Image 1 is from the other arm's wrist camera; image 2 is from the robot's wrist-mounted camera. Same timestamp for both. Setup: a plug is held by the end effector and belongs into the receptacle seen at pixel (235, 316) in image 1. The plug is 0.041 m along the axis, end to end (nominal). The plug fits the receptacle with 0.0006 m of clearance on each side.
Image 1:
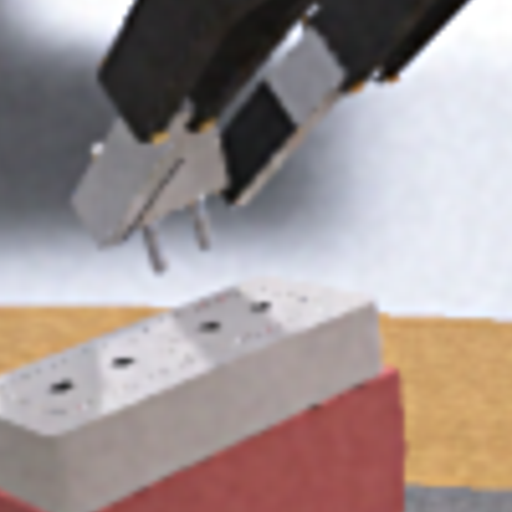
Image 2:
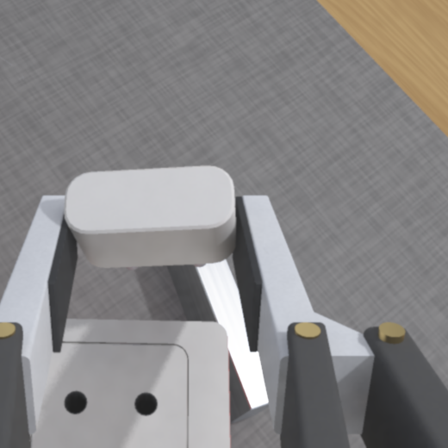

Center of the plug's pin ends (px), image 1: (184, 259)
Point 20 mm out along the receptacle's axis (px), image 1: (225, 246)
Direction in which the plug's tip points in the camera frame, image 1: [0.18, 0.83, 0.53]
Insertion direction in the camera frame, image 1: [0.11, 0.88, 0.46]
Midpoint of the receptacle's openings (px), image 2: (110, 403)
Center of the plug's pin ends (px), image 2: (166, 262)
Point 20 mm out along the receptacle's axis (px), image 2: (106, 387)
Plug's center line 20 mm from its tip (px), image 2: (158, 234)
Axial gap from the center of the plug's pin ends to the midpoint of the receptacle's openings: 8.0 mm
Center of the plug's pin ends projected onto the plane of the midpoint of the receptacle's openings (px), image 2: (165, 272)
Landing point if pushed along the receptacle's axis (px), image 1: (187, 284)
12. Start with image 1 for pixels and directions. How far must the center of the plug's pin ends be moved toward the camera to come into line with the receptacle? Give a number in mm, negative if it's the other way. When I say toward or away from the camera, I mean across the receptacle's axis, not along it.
38.7
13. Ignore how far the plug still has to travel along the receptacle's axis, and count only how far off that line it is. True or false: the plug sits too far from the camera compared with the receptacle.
True
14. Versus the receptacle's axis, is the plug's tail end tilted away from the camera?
No
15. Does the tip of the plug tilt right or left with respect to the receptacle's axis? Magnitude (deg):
Right, 5°
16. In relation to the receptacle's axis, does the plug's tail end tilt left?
Yes
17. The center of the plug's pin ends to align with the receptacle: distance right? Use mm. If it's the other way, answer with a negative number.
12.2
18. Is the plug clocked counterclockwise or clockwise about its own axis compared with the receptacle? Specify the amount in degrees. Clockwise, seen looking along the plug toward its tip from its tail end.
Counterclockwise, 1°
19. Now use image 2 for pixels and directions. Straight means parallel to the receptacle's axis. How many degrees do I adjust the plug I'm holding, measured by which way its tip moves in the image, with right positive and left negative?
-7°
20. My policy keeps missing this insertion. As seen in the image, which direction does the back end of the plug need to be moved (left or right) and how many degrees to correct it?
Right, 7 degrees
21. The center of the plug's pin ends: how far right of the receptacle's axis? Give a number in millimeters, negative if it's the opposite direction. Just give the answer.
17.8
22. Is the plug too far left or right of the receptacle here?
right
